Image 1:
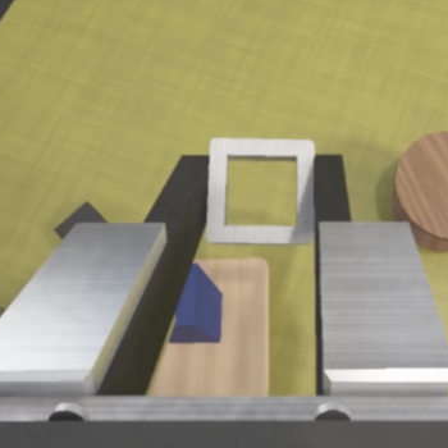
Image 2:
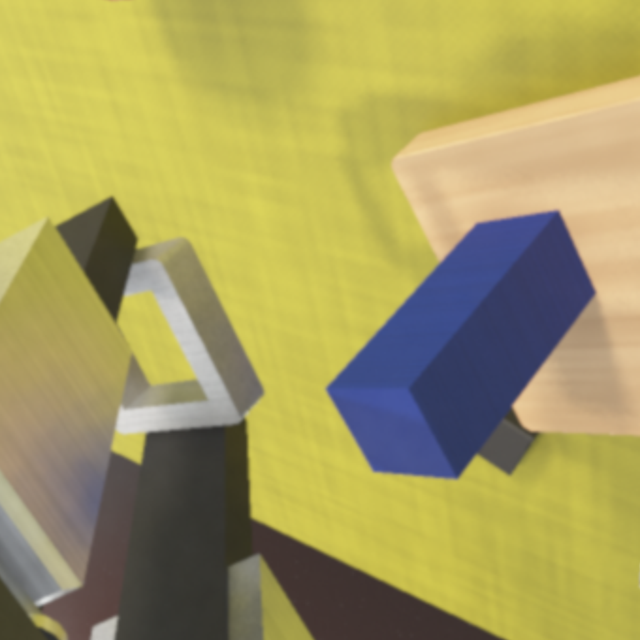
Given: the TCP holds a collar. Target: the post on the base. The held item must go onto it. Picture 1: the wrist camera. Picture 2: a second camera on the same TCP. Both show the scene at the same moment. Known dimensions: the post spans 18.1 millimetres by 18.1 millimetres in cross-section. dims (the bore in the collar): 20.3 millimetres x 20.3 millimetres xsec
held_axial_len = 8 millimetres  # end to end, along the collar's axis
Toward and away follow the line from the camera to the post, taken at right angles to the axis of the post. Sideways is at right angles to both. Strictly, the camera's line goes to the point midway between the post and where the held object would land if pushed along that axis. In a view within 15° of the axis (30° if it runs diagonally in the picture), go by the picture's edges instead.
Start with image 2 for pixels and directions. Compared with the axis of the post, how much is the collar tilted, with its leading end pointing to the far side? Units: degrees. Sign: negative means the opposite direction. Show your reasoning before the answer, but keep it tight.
If it were straight, the collar would be seen about 61° from end-on
It's seen about 50° from end-on
Its tail end leans 61 - 50 = 11° to the near side, so its leading end points to the far side
Answer: 11
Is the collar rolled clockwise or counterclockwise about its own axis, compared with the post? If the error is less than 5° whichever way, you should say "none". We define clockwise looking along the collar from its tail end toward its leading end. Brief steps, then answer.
Across its leading end, its midline runs from [124, 251] to [203, 402]
Matched to the post, that would run from [122, 252] to [204, 402]
So it's rolled about 1° clockwise
Answer: none
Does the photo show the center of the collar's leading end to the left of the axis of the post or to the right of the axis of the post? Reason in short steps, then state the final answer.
Leading end at [164, 329], post at [389, 433]
Gap along the axis ≈ 9.5 mm
Pushed straight on, it lands at [200, 296]
Its miss has a component of 230.5 px left
Scale that way ≈ 6.01 px/mm
Offset = 230.5 / 6.01 = 38.4 mm
Answer: left
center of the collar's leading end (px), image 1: [261, 194]
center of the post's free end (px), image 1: [164, 293]
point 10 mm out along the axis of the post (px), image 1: [155, 287]
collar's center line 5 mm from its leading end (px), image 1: [261, 191]
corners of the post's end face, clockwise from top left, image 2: [324, 388], [408, 388], [457, 479], [373, 472]
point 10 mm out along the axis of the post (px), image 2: [355, 474]
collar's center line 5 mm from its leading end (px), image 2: [147, 344]
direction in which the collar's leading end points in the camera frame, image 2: [0.54, -0.50, 0.68]
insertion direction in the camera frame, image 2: [0.62, -0.58, 0.53]
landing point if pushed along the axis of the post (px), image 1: [264, 204]
